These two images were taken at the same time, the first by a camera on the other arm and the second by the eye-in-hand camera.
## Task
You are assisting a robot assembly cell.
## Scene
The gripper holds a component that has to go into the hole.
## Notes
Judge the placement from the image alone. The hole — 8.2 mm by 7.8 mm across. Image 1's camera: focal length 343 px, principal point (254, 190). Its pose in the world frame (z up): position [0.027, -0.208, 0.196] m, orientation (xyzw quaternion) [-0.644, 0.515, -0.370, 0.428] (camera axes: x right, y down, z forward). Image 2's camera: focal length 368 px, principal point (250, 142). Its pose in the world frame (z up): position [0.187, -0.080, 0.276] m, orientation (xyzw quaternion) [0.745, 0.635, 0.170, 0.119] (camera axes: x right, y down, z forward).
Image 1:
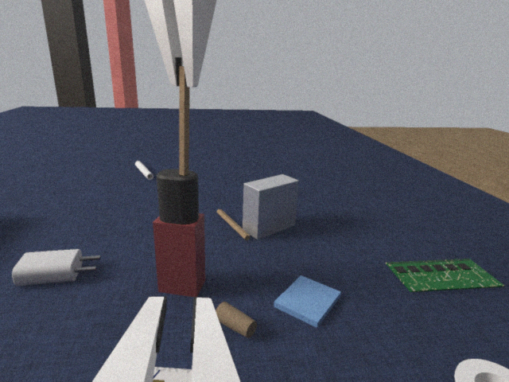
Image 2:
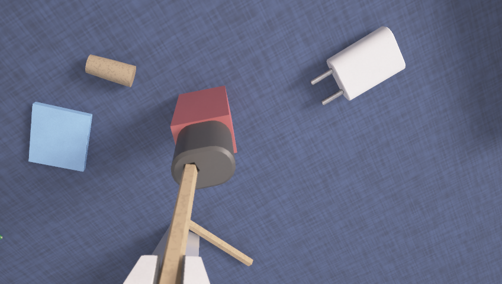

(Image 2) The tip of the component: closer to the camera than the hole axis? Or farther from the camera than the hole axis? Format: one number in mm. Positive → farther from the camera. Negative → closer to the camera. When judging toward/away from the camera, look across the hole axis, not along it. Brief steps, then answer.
Image 2: tip at (190, 169), hole at (190, 169)
Image 1: tip at (184, 174), hole at (183, 174)
Let g be the gap along the axis, d the offset away from image 2's camera, and s the offset to the right in image 2
s ≈ -0.2 mm
In image 2 it looks 0.1 mm out along the axis: 0.46 g + 0.89 d = 0.1
In image 1 it looks 0.3 mm out along the axis: 0.95 g + 0.24 d + 0.2 s = 0.3
Solving: g = 0.4 mm, d = -0.1 mm
So: -0.1

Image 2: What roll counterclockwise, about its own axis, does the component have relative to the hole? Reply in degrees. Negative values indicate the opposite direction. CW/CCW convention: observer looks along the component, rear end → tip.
-17

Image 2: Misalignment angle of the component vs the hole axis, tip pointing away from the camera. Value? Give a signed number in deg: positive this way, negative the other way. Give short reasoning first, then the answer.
If it were straight, the component would be seen about 28° from end-on
It's seen about 29° from end-on
Its rear end leans 29 - 28 = 1° farther from the camera, so its tip points closer to the camera
So: -1
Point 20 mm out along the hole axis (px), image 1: (182, 149)
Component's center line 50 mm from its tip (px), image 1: (184, 110)
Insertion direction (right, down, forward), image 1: [-0.04, 0.93, 0.36]
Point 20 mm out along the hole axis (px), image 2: (188, 190)
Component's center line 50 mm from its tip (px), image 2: (178, 232)
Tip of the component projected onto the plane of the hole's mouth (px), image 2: (190, 169)
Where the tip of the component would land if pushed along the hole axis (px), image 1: (184, 174)

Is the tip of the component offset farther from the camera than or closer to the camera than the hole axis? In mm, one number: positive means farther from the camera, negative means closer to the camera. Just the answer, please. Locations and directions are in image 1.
-0.2
